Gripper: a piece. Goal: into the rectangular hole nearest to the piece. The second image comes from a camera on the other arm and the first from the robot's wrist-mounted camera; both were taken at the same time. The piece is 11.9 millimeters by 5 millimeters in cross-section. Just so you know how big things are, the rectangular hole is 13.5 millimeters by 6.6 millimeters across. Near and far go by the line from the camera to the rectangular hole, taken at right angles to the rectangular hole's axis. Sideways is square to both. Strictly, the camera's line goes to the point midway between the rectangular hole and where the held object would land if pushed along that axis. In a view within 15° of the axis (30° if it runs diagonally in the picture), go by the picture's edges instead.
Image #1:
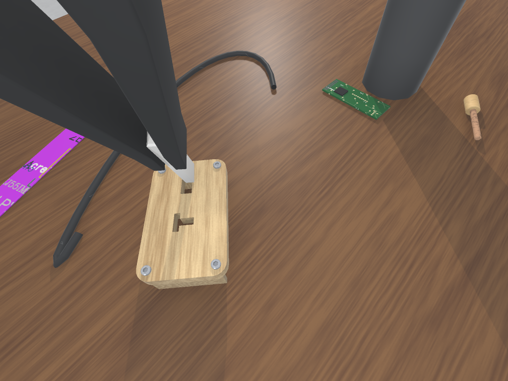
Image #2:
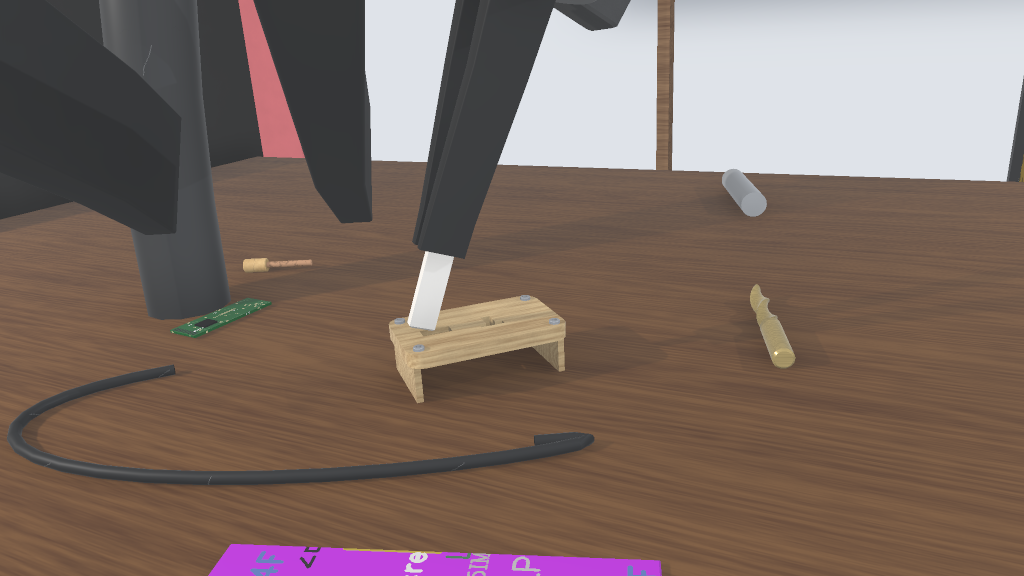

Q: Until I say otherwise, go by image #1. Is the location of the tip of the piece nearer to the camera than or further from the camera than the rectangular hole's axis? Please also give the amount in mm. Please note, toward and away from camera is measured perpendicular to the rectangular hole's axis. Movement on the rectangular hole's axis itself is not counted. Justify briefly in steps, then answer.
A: Image #1: leading end at [190, 173], rectangular hole at [186, 184]
Image #2: leading end at [420, 328], rectangular hole at [436, 331]
Let g be the gap along the axis, d the offset away from image #1's camera, and s the offset to the right in image #1
s ≈ 4.7 mm
In image #1 it looks 5.0 mm out along the axis: 0.62 g + 0.78 d - 0.02 s = 5.0
In image #2 it looks 2.0 mm out along the axis: 0.93 g - 0.23 d + 0.3 s = 2.0
Solving: g = 1.9 mm, d = 5.0 mm
So: 5.0 mm further

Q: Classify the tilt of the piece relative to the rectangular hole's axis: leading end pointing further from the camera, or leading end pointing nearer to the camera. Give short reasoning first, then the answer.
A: Leading end at [190, 173]
10 mm back along its center line: [185, 168]
If it were straight, that would be at [185, 163]
The difference has a component of 4.1 px nearer to the camera
At about 1.31 px/mm, that's 4.1 / 1.31 = 3.1 mm
Its upper end leans asin(3.1 / 10) = 18° that way, so its leading end points further from the camera
So: Further

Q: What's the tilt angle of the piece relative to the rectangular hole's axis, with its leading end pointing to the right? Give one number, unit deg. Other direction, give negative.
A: +7

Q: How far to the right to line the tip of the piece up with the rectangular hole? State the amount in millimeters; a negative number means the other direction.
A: -4.7
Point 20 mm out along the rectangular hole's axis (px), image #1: [176, 163]
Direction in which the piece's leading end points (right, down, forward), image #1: [0.01, 0.23, 0.97]
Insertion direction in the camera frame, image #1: [0.05, 0.54, 0.84]
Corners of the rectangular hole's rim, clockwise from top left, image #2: [419, 331], [448, 325], [452, 330], [423, 336]
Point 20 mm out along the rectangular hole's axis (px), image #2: [432, 289]
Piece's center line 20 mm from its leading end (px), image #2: [431, 286]
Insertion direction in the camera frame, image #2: [0.05, 0.94, 0.33]
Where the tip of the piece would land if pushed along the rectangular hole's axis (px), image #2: [421, 331]
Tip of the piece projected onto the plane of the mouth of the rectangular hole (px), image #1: [191, 175]
